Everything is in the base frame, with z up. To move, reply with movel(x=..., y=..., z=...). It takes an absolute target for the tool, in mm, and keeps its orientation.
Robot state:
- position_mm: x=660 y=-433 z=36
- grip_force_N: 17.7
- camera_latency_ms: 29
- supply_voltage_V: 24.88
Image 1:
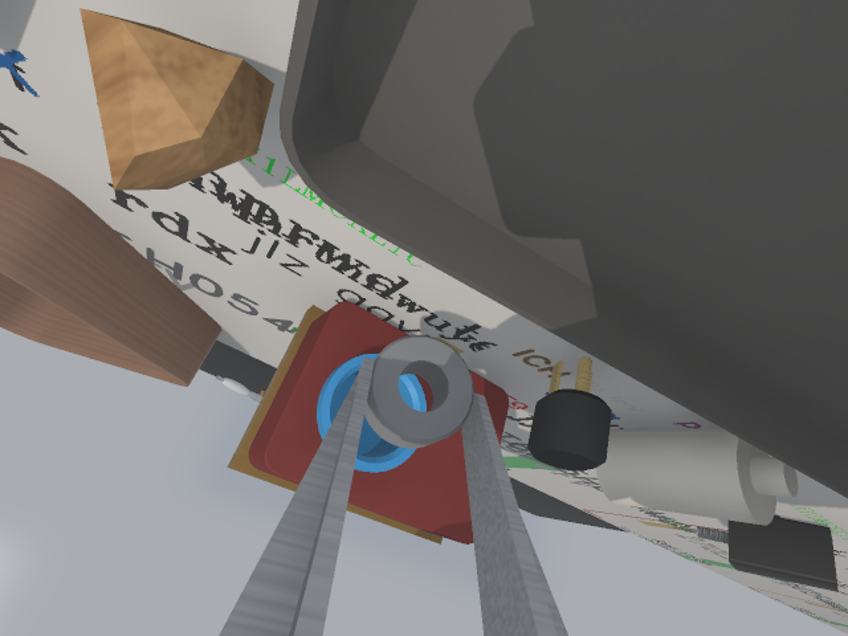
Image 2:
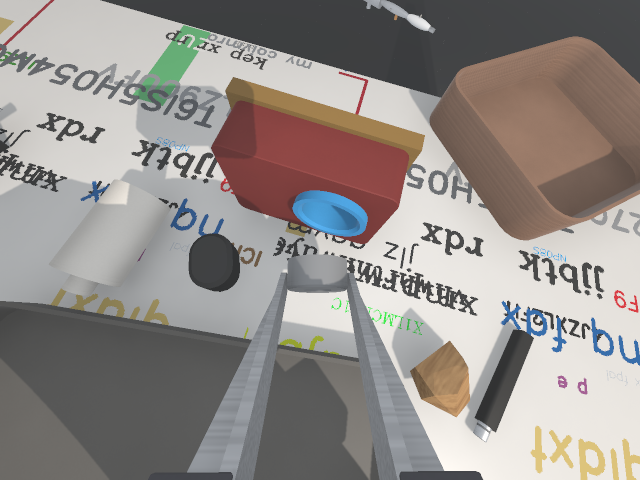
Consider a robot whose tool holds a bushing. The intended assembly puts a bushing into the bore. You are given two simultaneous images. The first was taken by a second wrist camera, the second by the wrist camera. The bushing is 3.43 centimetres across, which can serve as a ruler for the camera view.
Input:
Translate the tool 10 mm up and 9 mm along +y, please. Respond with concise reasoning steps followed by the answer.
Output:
Now at x=660 y=-433 z=36
Move by x=0 y=9 z=10
x: 660 + 0 = 660
y: -433 + 9 = -424
z: 36 + 10 = 46
Answer: movel(x=660, y=-424, z=46)
